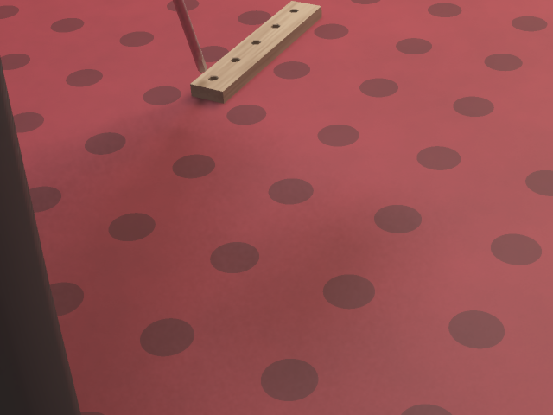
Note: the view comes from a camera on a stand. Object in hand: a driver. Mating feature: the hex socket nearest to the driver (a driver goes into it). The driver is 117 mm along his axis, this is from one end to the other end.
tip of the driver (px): (202, 69)
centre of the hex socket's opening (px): (213, 78)
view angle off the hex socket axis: 62°
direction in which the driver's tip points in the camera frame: [0.20, 0.61, 0.77]
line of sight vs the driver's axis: 49°
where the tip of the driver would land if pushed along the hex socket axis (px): (204, 81)
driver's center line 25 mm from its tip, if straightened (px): (198, 31)
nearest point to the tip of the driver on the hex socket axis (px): (211, 66)

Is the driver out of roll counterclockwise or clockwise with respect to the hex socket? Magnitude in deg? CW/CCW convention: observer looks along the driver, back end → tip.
Can't tell exactly from this view: probably between 31° clockwise and 18° counterclockwise. I'd look again from closer, or from another side.

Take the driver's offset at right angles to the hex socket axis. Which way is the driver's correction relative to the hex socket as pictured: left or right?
Right

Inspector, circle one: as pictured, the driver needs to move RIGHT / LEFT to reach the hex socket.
Right

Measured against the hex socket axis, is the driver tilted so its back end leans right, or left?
left

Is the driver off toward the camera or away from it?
toward

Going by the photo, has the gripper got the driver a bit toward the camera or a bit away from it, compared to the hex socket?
A bit toward the camera, 3 mm.

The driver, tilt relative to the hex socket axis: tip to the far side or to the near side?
far side
